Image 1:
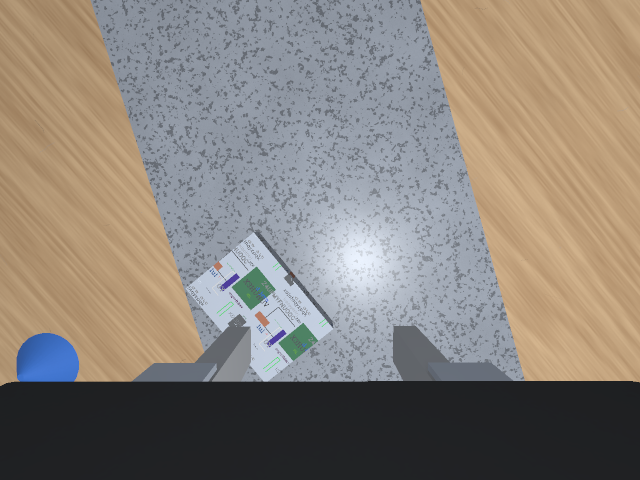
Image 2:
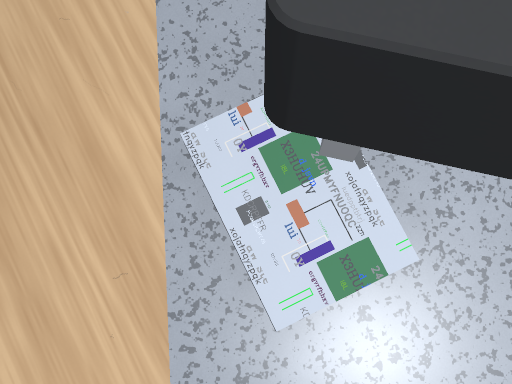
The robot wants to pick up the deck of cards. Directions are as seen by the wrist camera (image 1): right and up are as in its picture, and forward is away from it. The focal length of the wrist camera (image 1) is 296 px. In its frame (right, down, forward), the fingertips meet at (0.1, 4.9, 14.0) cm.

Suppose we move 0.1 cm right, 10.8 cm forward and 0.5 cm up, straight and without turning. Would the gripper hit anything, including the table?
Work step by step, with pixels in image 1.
Path of the gripper's tip: (321, 343) to (321, 292)
Height above the table: 9.9 cm to -0.9 cm
After 8.2 cm, a finger hits the deck of cards at (276, 310).
Answer: Yes.

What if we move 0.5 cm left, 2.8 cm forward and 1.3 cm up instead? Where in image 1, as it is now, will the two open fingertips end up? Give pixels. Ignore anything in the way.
(254, 302) and (372, 302)

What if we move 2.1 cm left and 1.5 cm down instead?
(206, 374) and (348, 374)

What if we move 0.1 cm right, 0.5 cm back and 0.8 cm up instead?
(251, 328) and (398, 328)

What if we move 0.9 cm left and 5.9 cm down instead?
(231, 468) and (372, 469)
